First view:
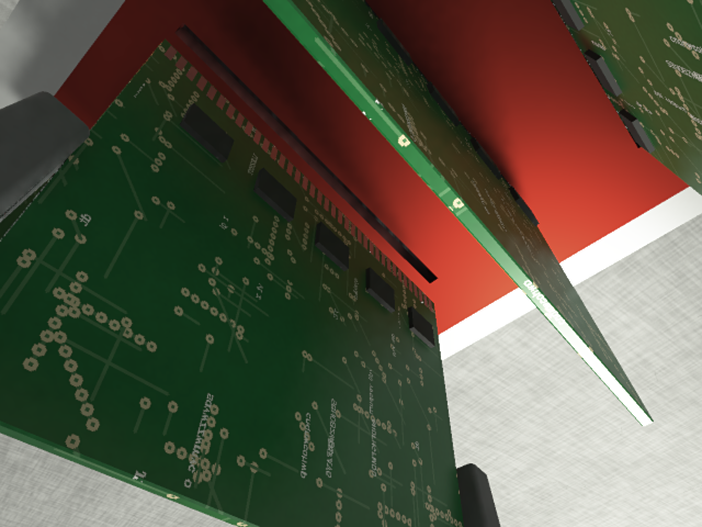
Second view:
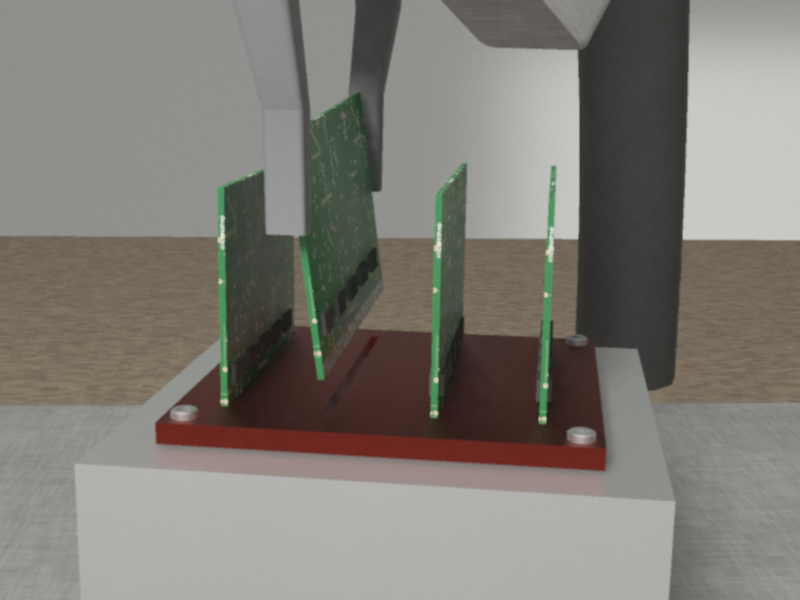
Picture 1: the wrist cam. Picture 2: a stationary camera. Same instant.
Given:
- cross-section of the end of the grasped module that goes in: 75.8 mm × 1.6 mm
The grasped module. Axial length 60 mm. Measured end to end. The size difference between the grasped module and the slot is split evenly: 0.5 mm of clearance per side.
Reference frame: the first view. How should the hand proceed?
Tilt the grasped module's rear end 8 deg towards the camera, pivoting on its leading end. Twist it 3 deg counterclockwise, as seen from its rear end. Then push it straight in.
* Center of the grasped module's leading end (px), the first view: (324, 199)
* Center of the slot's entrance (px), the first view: (326, 174)
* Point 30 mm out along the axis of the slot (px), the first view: (319, 255)
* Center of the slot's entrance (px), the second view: (354, 369)
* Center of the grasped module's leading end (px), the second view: (354, 330)
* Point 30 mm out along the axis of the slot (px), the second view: (354, 263)
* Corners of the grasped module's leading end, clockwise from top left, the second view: (377, 291), (382, 291), (326, 377), (319, 377)
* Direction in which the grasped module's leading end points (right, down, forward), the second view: [0.11, 0.95, 0.28]
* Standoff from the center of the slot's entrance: 11.3 mm
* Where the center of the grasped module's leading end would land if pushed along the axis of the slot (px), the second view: (354, 369)
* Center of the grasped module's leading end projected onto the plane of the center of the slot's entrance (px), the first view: (326, 174)

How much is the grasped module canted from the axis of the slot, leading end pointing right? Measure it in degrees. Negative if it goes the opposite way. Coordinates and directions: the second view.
7

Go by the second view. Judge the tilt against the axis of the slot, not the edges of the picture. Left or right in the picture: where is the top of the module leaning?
Left
